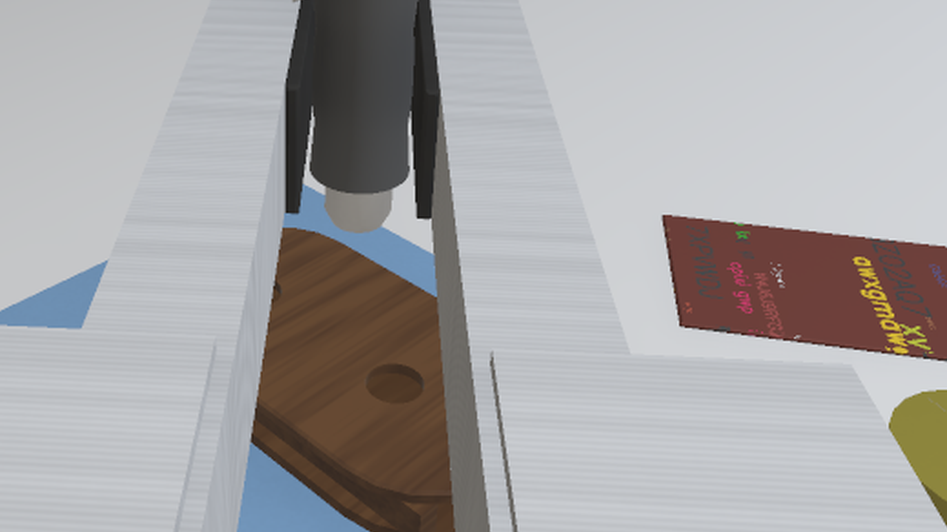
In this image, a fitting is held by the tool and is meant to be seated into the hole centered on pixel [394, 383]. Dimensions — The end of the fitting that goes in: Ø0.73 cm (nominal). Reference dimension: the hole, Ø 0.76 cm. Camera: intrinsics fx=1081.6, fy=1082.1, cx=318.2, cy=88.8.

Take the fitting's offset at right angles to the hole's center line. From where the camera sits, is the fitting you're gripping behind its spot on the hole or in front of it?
In front
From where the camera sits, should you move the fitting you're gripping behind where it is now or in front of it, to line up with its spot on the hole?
Behind
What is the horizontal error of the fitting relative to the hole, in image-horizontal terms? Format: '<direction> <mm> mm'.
left 5.3 mm
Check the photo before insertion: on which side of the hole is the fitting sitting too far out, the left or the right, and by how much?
The left, 5.3 mm
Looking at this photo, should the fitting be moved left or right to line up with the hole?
It should be moved right.
